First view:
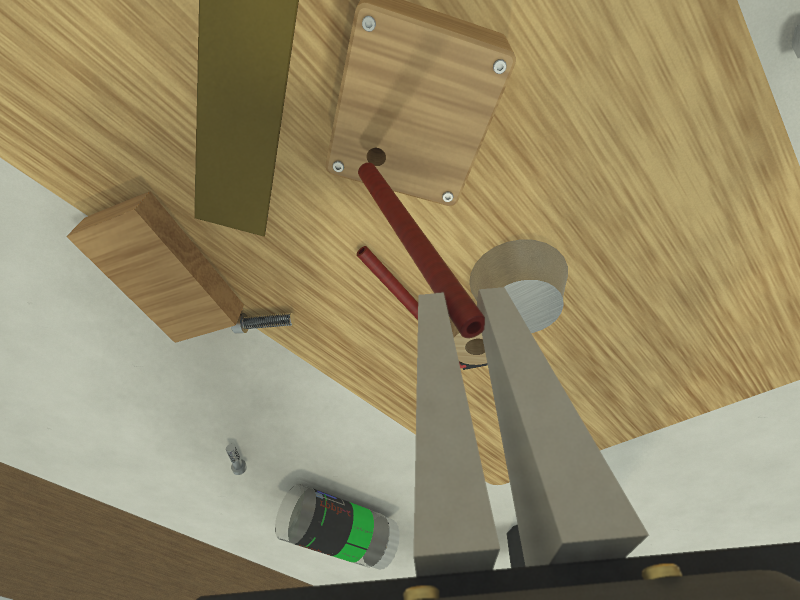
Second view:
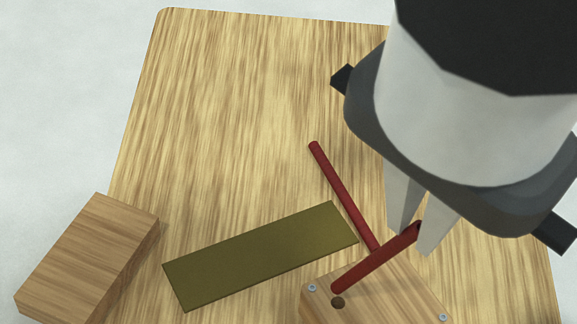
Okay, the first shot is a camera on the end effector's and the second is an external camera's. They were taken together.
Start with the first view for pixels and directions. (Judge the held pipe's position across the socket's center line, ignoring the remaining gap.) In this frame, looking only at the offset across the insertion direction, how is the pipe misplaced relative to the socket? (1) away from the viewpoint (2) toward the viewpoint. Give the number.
1
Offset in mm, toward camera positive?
-0.7 mm
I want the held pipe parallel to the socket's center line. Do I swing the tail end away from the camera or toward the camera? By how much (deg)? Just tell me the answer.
Away, 6°
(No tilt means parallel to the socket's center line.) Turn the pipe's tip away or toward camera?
toward
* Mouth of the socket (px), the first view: (376, 157)
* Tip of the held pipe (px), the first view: (367, 171)
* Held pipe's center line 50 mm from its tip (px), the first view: (411, 235)
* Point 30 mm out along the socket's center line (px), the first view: (370, 193)
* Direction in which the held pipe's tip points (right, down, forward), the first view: [-0.33, -0.61, 0.72]
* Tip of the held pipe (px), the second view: (336, 288)
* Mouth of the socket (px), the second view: (338, 302)
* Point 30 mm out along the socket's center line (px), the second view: (344, 273)
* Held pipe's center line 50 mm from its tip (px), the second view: (376, 259)
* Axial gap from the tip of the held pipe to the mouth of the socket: 12.5 mm
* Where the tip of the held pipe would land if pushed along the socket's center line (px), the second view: (334, 299)
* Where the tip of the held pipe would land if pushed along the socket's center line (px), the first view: (369, 157)
